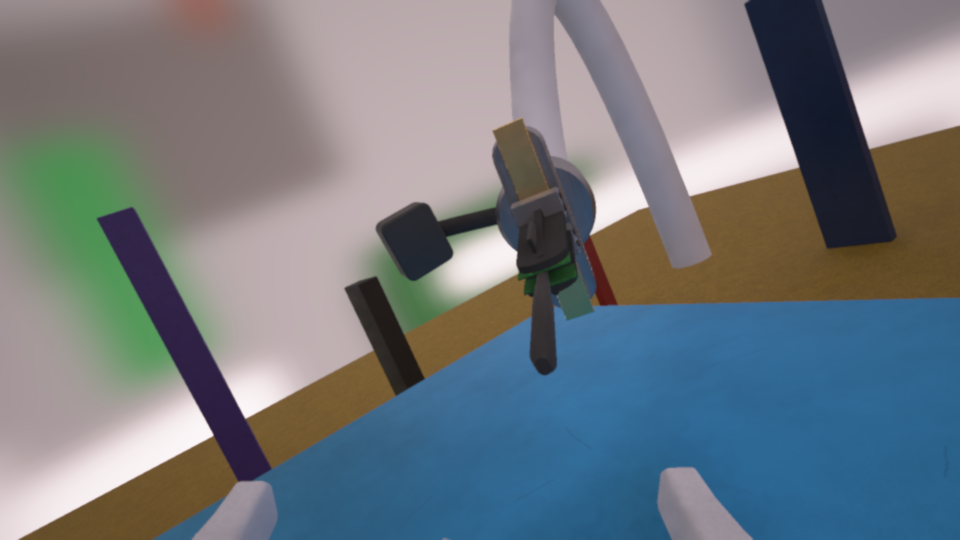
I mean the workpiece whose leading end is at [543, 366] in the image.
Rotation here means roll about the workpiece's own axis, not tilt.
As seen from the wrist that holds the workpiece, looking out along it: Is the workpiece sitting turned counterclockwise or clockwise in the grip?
Clockwise
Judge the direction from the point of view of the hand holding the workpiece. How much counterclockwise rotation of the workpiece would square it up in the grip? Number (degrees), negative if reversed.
5
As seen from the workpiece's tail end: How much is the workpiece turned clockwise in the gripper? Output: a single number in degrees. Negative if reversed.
5
